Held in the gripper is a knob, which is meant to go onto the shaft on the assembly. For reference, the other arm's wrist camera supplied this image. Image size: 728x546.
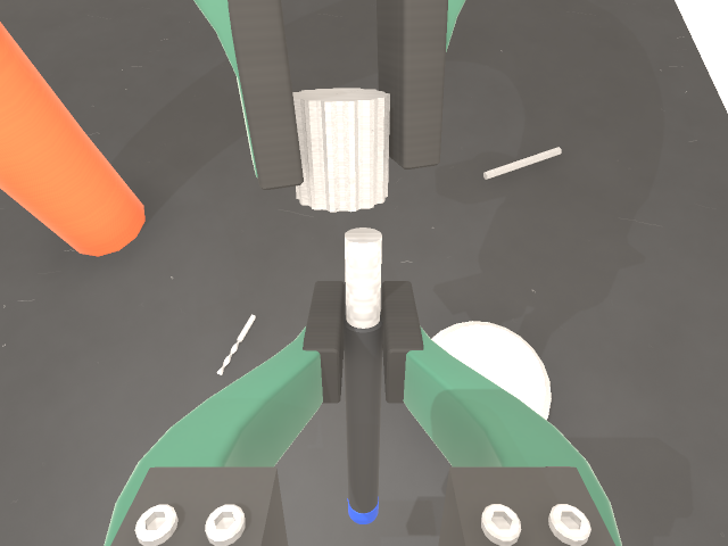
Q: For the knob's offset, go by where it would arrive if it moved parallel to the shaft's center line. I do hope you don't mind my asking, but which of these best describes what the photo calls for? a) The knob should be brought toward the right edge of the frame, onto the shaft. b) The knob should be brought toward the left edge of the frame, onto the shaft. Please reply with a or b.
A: a
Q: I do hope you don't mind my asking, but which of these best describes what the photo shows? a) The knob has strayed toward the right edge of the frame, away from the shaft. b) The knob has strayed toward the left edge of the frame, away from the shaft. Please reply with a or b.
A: b
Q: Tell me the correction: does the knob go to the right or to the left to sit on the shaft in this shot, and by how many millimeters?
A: To the right, 4.5 millimeters
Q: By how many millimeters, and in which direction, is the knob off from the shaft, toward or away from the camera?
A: 1.0 mm toward the camera
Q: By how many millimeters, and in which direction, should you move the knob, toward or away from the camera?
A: 1.0 mm away from the camera
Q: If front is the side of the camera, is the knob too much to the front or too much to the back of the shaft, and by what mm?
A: Too much to the front, 1.0 mm.
